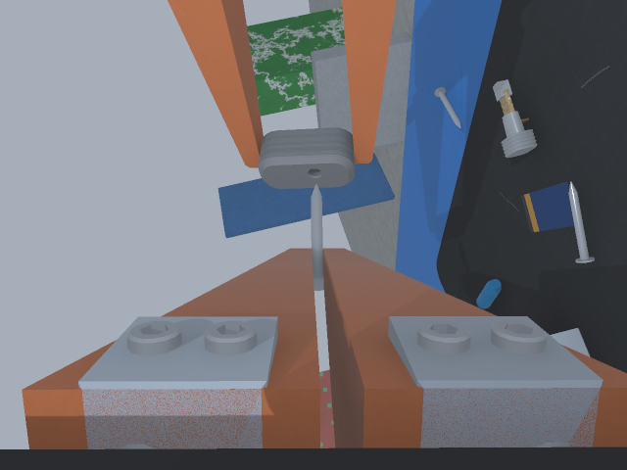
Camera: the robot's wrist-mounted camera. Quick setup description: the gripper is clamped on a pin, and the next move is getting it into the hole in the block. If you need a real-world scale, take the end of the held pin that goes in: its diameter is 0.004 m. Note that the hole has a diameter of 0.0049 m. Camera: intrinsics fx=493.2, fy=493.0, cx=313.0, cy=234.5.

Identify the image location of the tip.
[316, 184]
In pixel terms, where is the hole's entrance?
[314, 173]
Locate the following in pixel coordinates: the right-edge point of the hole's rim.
[321, 173]
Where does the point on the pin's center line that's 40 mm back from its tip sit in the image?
[317, 280]
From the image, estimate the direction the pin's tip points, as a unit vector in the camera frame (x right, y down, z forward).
[-0.01, -0.84, 0.55]
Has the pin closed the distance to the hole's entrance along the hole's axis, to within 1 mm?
No
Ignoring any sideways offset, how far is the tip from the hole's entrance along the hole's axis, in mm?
10 mm
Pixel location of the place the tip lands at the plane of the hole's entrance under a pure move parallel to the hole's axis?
[318, 164]
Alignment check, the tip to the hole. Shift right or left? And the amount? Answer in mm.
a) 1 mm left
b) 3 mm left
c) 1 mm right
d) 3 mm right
a
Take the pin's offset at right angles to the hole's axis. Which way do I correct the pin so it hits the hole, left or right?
left
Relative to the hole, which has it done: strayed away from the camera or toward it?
toward
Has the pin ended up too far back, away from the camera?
No
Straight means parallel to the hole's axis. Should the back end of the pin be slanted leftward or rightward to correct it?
It should be slanted leftward.
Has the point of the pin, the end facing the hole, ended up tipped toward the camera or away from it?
Away from it
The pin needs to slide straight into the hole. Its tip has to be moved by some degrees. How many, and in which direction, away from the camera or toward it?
2 degrees, toward the camera.
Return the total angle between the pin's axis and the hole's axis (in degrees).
5°
